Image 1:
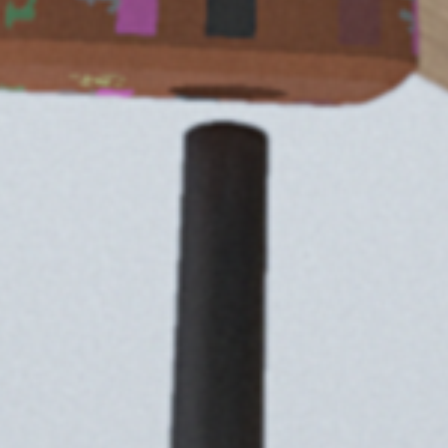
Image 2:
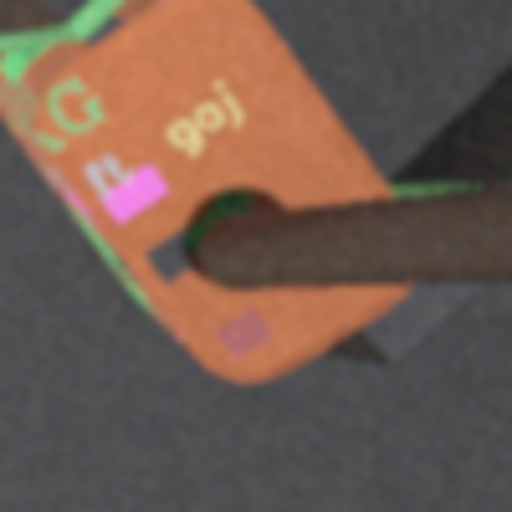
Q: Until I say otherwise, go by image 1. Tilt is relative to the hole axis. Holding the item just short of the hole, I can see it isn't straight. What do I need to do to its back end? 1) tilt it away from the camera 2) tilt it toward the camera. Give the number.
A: 1
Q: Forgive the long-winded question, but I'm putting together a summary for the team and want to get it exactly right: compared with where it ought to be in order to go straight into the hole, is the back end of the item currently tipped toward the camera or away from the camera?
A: Toward
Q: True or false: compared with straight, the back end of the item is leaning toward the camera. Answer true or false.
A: true
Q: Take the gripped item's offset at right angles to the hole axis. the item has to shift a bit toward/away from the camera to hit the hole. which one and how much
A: toward, 1 mm
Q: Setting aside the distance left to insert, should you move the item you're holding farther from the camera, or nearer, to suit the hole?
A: Nearer
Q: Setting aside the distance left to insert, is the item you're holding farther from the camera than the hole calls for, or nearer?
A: Farther
